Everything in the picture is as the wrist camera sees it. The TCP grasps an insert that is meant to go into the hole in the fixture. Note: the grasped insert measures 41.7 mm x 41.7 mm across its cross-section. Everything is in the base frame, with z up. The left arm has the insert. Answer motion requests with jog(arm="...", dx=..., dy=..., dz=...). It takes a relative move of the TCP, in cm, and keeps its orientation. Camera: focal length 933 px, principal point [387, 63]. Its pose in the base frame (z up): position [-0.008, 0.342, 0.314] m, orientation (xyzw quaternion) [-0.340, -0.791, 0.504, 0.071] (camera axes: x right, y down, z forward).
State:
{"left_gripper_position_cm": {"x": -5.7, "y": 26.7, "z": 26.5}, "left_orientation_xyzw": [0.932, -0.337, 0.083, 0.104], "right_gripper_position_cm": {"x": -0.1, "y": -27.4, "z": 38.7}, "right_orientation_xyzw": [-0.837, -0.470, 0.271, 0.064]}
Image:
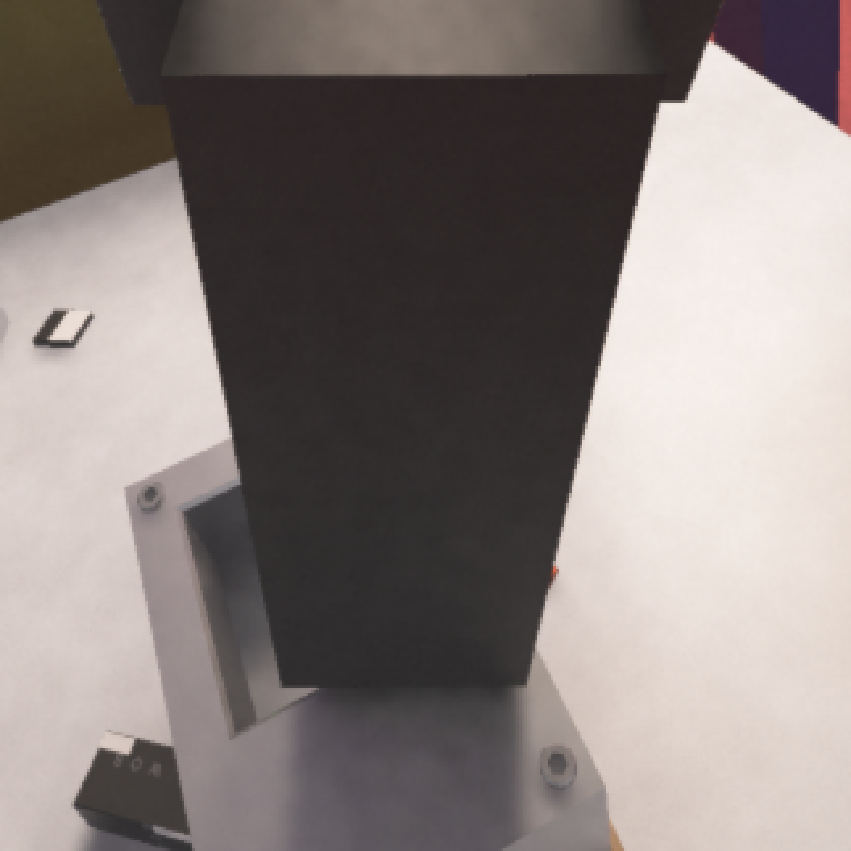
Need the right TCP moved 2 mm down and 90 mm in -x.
jog(arm="right", dx=-9.0, dy=0.0, dz=-0.2)
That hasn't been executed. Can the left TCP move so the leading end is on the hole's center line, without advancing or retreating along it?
jog(arm="left", dx=1.2, dy=-1.6, dz=0.2)
